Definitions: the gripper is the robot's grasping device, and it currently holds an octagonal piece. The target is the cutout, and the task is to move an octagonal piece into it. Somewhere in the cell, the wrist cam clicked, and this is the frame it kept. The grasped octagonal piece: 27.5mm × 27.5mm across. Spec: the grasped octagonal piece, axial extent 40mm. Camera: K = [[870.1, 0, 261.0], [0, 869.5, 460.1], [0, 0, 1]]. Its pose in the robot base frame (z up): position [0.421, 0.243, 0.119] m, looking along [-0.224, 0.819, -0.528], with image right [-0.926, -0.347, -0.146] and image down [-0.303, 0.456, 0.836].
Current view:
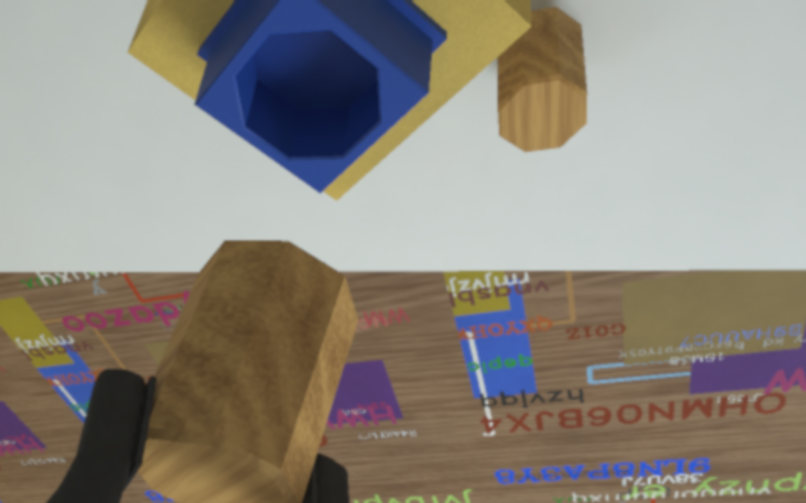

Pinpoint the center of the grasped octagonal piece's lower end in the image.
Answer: (280, 290)
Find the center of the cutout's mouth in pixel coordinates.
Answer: (307, 100)
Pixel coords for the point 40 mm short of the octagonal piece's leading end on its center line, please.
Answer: (208, 483)
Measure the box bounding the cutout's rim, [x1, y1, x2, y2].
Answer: [236, 32, 379, 158]
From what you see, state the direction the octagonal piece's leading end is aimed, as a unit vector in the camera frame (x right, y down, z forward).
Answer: [0.29, -0.85, 0.44]
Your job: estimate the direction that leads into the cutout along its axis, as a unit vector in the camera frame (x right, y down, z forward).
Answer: [0.15, -0.84, 0.53]
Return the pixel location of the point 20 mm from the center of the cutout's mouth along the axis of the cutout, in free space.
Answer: (295, 165)
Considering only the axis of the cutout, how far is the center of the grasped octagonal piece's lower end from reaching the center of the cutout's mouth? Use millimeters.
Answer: 45.5 mm
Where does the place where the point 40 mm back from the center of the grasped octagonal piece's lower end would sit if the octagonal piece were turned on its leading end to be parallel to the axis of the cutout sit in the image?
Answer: (245, 481)
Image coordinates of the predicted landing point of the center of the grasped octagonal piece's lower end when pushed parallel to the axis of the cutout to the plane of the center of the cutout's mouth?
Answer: (309, 128)
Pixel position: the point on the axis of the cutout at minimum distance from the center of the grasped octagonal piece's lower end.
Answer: (276, 263)
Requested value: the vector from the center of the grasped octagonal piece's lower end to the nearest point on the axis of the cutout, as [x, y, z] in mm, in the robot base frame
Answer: [3.0, -6.0, 0.0]
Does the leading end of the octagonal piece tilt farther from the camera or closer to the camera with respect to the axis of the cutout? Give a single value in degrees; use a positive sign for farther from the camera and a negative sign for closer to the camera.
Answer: -6
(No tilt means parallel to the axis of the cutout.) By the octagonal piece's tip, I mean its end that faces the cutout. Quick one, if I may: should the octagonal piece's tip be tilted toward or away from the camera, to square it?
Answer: Away
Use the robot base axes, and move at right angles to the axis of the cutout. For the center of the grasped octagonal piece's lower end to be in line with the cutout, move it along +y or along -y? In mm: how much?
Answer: -y, 6.0 mm
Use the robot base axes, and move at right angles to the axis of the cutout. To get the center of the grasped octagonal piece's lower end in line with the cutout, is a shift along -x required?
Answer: no
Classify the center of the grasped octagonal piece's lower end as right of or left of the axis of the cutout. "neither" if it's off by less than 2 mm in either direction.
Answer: neither
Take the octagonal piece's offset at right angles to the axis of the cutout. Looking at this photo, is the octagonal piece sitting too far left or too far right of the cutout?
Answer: It's sitting too far right.
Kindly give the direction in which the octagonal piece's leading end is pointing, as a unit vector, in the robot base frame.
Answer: [-0.11, -0.13, -0.99]
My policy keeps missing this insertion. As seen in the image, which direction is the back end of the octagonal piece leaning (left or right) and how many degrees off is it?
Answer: Left, 8 degrees
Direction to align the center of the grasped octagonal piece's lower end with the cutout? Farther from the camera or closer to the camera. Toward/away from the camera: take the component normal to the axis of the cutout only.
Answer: closer
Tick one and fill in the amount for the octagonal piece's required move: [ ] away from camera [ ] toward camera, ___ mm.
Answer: Toward camera, 6.5 mm
